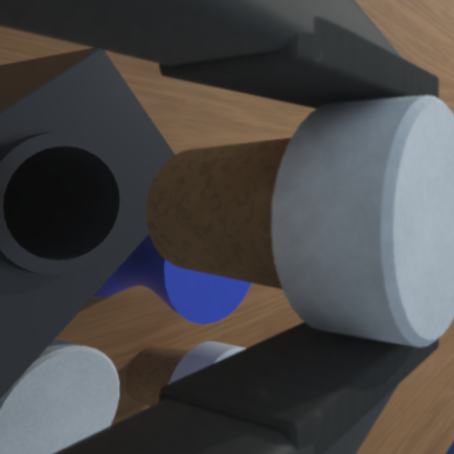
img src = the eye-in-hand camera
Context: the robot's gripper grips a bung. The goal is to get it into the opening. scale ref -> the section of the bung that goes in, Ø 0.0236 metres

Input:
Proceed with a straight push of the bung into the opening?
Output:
Yes. It's lined up and straight, so guide it straight in.
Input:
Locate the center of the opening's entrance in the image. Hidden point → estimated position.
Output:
(67, 202)
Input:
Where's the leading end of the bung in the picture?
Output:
(198, 208)
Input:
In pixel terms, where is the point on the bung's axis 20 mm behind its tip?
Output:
(291, 212)
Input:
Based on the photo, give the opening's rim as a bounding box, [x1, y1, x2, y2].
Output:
[3, 146, 119, 260]
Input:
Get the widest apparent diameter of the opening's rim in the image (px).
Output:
118
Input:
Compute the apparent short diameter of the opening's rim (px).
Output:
112
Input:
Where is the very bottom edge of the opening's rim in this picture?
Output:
(61, 260)
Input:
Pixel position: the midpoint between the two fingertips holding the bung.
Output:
(388, 210)
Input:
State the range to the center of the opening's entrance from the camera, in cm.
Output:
12.2 cm
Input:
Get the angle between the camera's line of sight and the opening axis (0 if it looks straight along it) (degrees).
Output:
31.0
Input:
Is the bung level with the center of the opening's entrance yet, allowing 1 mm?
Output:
no
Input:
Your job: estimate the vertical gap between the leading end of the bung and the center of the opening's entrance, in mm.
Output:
38
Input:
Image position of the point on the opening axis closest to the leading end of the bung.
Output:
(198, 208)
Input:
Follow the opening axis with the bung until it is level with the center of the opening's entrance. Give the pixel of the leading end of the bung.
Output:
(67, 202)
